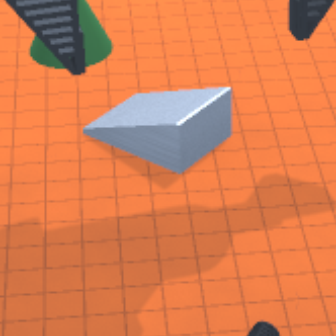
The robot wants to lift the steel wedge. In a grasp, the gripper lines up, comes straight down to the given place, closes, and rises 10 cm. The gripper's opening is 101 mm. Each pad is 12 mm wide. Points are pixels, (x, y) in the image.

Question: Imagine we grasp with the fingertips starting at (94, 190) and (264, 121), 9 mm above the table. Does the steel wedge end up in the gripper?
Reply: No.
